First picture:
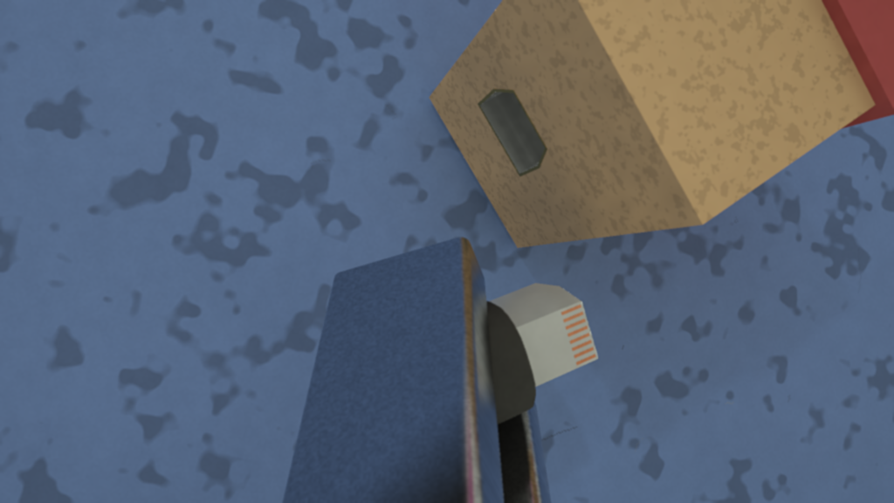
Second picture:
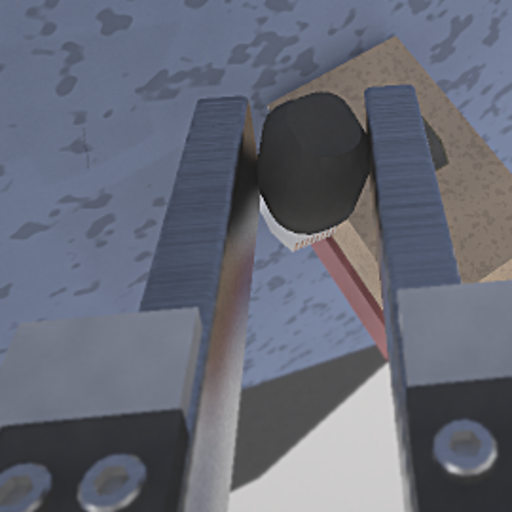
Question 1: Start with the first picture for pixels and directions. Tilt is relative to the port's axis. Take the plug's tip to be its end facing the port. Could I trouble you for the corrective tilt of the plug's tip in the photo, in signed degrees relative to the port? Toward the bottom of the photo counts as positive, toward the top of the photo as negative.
-12°

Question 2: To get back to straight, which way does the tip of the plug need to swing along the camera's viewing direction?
Toward the camera

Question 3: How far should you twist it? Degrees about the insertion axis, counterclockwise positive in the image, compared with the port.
+5

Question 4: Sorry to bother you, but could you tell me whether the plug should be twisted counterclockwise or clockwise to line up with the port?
Counterclockwise

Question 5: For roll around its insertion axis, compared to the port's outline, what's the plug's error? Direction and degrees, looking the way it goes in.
Clockwise 5°

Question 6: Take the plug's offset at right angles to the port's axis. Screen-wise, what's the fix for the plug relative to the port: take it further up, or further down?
Take it further up on the screen.

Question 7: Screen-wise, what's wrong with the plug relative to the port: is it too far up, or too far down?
It's too far down on the screen.
